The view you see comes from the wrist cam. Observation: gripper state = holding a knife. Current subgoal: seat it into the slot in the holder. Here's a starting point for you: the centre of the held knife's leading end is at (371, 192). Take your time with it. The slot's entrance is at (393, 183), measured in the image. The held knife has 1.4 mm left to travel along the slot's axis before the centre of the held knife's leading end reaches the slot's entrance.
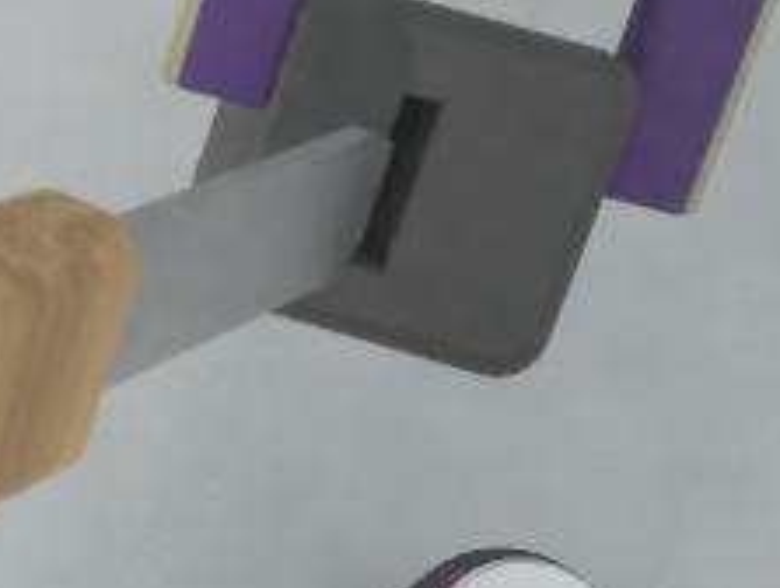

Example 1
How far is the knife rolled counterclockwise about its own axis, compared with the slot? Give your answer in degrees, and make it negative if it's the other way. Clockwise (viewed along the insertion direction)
0

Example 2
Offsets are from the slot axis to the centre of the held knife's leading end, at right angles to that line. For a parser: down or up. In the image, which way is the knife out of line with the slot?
down

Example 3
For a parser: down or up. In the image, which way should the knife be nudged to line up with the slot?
up

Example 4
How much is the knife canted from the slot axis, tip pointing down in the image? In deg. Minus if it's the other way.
-6

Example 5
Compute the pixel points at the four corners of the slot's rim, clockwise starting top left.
(405, 93), (443, 104), (382, 272), (345, 261)

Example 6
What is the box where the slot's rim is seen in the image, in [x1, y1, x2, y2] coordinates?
[345, 93, 443, 272]

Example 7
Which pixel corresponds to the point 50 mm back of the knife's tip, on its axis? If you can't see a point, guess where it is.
(134, 294)

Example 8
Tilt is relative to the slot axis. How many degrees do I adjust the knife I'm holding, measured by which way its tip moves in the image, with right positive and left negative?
-27°

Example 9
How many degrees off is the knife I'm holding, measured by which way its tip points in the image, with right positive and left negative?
27°

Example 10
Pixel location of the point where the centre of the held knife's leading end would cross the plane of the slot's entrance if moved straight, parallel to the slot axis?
(370, 190)
